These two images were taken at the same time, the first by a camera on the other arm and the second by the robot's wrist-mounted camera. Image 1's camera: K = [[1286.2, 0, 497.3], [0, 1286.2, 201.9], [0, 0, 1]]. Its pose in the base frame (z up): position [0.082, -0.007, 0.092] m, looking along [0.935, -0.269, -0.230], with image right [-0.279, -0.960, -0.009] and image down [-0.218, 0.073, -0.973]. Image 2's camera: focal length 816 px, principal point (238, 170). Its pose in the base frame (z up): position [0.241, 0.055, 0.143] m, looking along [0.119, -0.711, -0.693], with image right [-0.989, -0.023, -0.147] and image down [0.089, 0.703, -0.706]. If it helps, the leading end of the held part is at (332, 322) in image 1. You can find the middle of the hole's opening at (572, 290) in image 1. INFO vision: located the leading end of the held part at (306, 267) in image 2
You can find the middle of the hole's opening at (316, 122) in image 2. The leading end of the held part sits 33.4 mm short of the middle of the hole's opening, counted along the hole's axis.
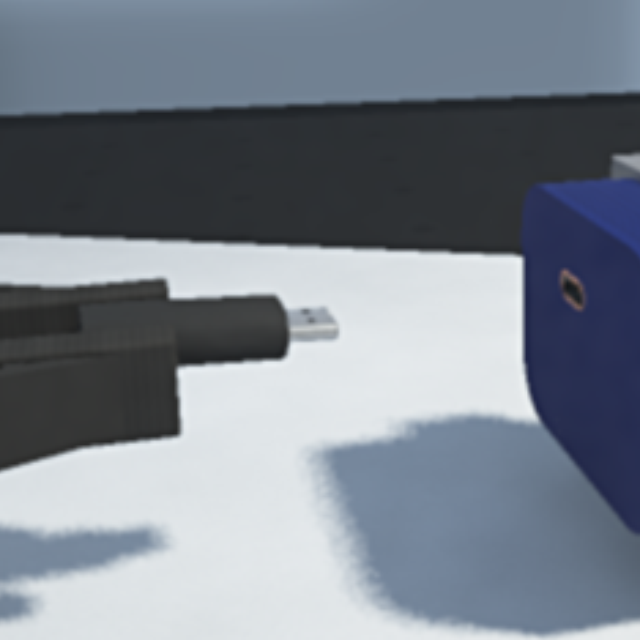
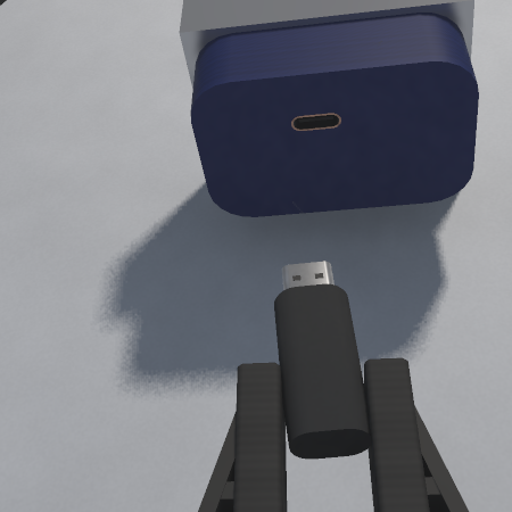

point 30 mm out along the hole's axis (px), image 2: (324, 240)

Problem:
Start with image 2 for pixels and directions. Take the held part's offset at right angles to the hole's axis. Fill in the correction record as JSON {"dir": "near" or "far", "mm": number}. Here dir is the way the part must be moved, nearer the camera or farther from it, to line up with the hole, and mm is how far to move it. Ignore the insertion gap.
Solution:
{"dir": "near", "mm": 2.6}
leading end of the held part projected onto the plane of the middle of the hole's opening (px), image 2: (300, 132)

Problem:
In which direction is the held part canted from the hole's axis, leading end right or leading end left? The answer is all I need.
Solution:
left
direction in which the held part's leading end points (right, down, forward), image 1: [0.94, -0.03, 0.35]

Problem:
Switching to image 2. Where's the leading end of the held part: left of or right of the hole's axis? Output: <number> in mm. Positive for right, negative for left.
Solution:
-3.2

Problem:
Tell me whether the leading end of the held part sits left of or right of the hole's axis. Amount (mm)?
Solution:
left, 3.2 mm

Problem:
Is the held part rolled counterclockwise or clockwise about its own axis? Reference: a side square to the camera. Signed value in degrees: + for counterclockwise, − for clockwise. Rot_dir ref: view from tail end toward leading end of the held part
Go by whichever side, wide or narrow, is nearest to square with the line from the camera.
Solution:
-3
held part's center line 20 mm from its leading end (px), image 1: (182, 332)
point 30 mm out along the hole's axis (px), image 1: (361, 310)
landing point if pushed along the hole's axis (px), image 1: (564, 300)

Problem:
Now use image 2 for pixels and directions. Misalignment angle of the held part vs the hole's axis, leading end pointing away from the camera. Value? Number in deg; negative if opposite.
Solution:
+4
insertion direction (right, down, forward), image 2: [0.02, -0.70, 0.71]
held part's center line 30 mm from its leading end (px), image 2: (328, 426)
